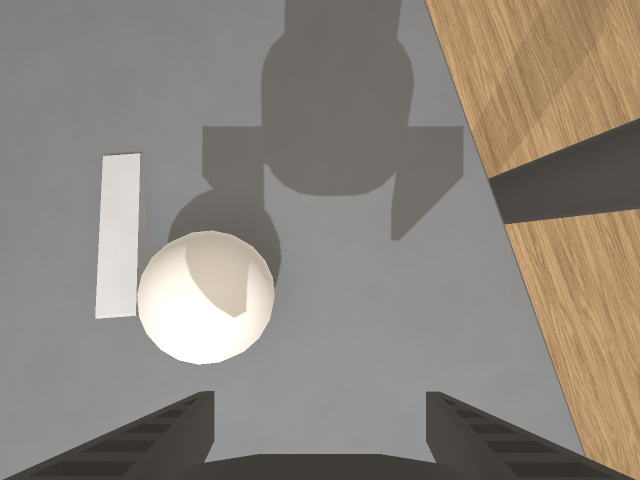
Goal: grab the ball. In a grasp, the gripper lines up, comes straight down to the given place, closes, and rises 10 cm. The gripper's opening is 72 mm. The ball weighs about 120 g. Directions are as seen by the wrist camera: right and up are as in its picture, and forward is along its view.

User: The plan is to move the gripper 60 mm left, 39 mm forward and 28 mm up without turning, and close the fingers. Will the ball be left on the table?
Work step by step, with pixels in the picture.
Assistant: Open fingertips: [104, 312] and [265, 312]
Their height above the table: 81 mm
Way in: clear.
Between the pads: nothing. They close 7 mm short of it.
Answer: Yes.

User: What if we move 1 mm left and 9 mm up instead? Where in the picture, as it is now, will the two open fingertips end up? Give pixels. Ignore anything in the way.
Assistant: [212, 390] and [424, 390]

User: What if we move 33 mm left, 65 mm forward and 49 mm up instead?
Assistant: [187, 262] and [325, 262]

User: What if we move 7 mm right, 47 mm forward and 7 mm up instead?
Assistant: [257, 353] and [410, 353]

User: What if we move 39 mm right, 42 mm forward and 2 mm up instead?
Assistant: [326, 366] and [484, 366]
